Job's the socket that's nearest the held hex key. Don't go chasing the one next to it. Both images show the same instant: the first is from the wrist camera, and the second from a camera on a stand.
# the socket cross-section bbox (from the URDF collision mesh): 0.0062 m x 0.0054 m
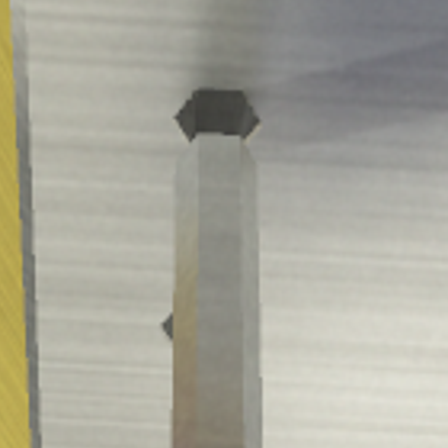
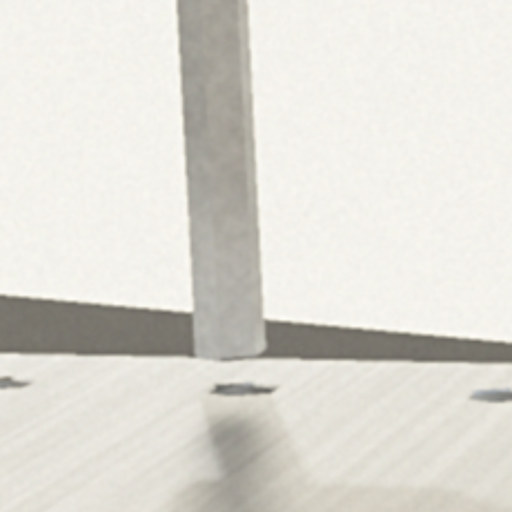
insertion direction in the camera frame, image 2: [0.06, 0.97, 0.22]
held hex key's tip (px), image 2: [230, 355]
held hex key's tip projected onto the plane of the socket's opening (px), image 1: [217, 133]
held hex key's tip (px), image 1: [216, 159]
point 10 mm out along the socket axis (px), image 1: [213, 221]
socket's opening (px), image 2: [242, 389]
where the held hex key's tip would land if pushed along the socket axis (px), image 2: [231, 389]
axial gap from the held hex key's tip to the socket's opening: 3 mm
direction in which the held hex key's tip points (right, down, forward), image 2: [0.08, 0.97, 0.24]
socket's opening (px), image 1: [217, 123]
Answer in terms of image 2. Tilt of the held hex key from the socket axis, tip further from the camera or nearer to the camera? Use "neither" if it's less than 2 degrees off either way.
neither
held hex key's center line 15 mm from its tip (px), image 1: [216, 316]
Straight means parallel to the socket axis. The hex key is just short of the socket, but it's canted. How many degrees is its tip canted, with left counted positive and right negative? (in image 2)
-1.6°
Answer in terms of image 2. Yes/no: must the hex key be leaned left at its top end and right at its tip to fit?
no
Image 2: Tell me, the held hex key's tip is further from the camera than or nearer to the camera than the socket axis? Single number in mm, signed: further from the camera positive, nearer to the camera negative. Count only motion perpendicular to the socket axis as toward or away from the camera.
0
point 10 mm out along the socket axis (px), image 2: [239, 269]
